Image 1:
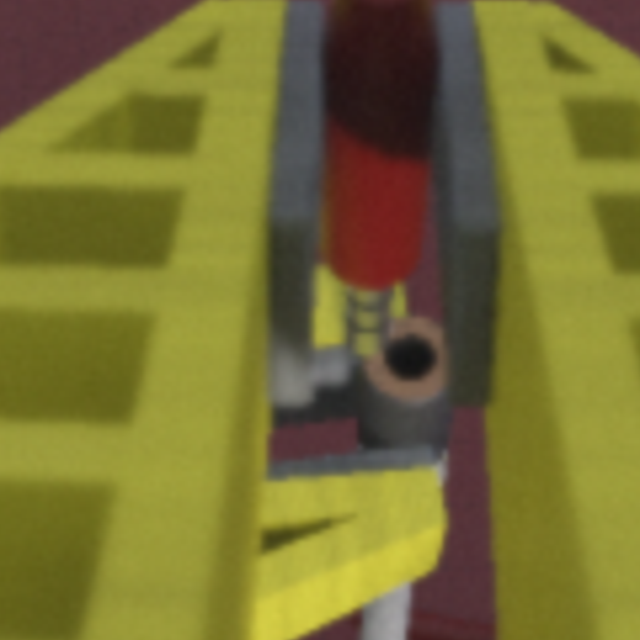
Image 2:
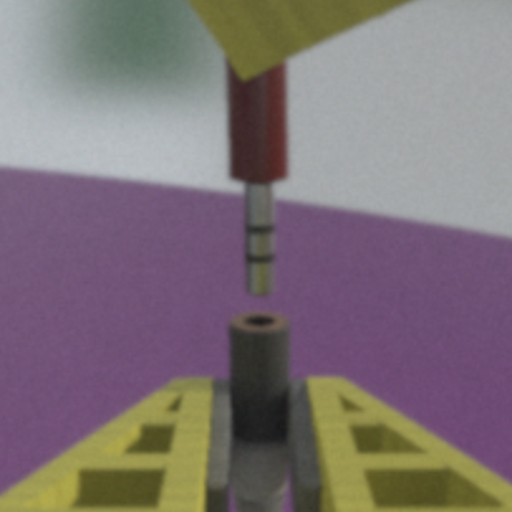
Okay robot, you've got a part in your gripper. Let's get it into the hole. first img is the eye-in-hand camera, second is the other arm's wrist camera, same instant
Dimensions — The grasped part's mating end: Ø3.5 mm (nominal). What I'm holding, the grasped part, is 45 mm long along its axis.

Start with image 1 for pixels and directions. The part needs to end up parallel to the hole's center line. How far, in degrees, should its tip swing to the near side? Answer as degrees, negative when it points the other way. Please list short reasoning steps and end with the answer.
Tip at [366, 337]
30 mm back along its center line: [377, 120]
If it were straight, that would be at [374, 121]
The difference has a component of 1.1 px to the far side
At about 13.72 px/mm, that's 1.1 / 13.72 = 0.1 mm
Its rear end leans asin(0.1 / 30) = 0° that way
So: 0
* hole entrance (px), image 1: [410, 357]
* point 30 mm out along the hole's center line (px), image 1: [427, 152]
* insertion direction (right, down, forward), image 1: [0.09, 0.55, 0.83]
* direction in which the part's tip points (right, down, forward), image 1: [0.08, 0.55, 0.83]
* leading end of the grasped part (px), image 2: [260, 293]
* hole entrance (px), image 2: [259, 321]
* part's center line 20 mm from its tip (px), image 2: [257, 125]
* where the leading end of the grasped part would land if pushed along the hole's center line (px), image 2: [260, 331]
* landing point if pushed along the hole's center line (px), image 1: [365, 365]
